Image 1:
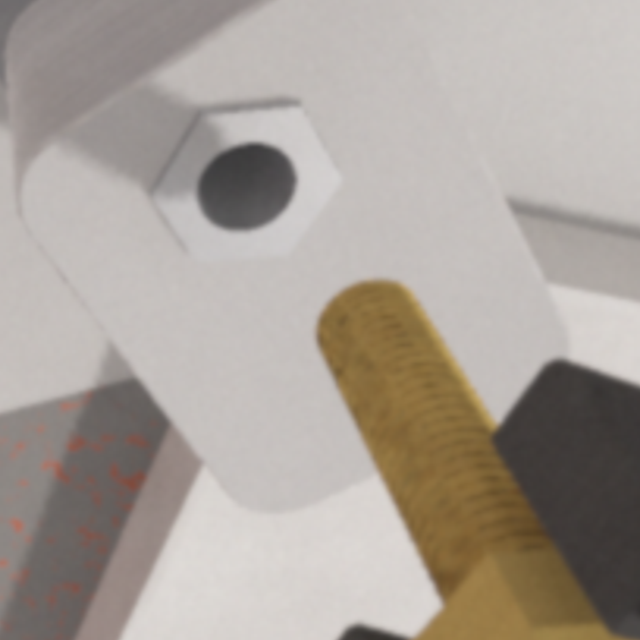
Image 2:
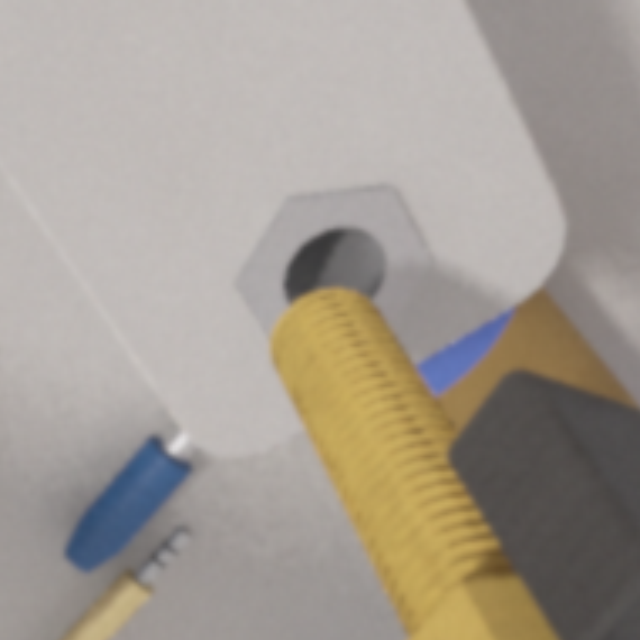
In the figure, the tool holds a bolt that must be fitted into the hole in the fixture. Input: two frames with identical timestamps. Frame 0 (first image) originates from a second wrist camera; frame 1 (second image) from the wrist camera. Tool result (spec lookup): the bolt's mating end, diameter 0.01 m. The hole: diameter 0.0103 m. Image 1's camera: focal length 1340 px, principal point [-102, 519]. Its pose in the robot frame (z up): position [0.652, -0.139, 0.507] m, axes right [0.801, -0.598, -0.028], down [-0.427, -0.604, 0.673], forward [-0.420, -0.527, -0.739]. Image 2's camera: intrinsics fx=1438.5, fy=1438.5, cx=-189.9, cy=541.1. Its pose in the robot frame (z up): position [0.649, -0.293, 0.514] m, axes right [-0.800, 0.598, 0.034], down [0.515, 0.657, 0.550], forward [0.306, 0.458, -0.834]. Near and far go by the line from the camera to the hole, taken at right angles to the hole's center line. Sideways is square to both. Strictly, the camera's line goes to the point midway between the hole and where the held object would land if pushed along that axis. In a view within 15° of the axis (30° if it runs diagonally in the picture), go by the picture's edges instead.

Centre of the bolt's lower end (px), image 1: [366, 323]
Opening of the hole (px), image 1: [246, 188]
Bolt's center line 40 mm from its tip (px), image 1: [525, 609]
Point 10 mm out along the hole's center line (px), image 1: [263, 238]
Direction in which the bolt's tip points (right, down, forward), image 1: [0.00, -0.61, 0.79]
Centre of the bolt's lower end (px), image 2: [324, 336]
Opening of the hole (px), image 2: [334, 275]
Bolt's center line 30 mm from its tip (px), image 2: [444, 547]
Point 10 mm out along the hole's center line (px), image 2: [370, 317]
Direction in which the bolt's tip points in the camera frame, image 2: [0.00, -0.61, 0.79]
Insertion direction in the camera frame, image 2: [-0.03, -0.55, 0.83]
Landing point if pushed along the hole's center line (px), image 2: [256, 249]
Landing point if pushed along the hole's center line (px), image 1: [322, 214]
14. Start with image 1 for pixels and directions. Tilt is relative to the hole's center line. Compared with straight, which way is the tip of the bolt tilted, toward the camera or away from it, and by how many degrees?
Away from the camera, 3°
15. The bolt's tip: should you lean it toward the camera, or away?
toward
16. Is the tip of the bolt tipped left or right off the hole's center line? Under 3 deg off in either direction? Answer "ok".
Left
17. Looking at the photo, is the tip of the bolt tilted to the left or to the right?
To the left.
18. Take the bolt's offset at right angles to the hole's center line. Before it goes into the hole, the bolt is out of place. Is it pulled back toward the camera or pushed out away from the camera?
Pushed out
